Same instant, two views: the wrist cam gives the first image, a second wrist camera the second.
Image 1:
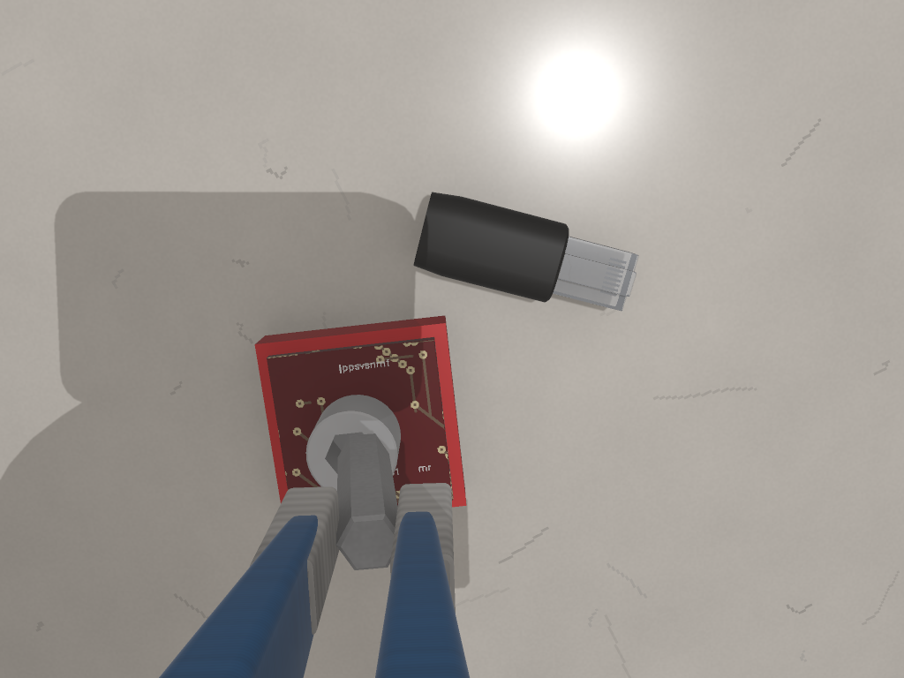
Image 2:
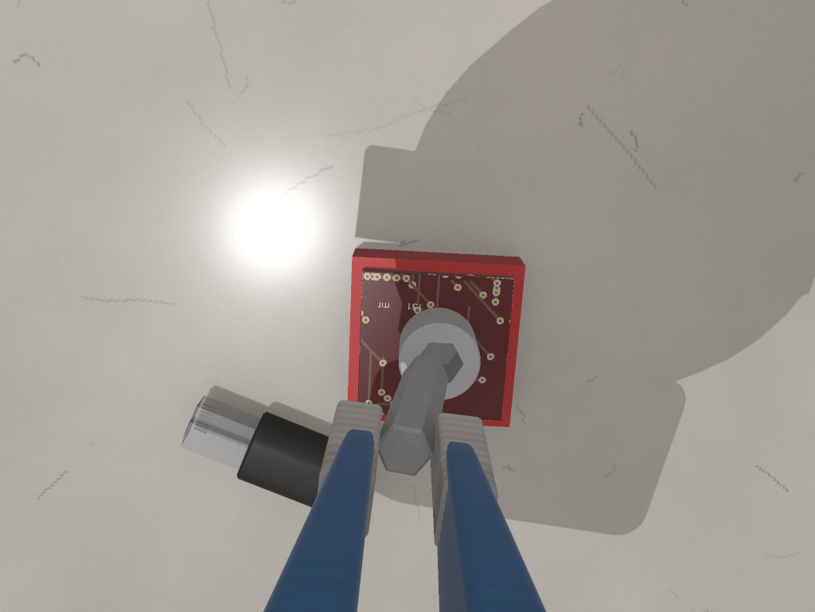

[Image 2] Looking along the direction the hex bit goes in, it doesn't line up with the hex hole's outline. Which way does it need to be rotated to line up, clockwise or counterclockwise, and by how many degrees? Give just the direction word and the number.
counterclockwise 4.6

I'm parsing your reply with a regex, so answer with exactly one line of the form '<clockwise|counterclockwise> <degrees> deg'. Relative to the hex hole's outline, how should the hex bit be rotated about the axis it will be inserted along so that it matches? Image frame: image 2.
counterclockwise 4.6 deg

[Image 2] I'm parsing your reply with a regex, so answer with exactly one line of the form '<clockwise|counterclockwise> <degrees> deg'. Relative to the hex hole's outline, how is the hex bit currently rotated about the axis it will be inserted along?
clockwise 4.6 deg

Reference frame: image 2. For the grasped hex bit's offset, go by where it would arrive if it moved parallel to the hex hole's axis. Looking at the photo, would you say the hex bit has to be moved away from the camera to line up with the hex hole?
No

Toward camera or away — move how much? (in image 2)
0.9 mm toward the camera.

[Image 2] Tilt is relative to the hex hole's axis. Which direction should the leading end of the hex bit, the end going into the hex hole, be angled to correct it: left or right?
left

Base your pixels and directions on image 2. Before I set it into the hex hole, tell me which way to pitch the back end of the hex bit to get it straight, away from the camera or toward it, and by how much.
Away from the camera by 2.3°

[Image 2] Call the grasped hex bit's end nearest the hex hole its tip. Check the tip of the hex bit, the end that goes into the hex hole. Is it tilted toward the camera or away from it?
Away from it

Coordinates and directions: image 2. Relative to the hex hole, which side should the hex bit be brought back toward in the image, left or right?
Right

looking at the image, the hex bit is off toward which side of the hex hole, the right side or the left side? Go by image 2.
the left side
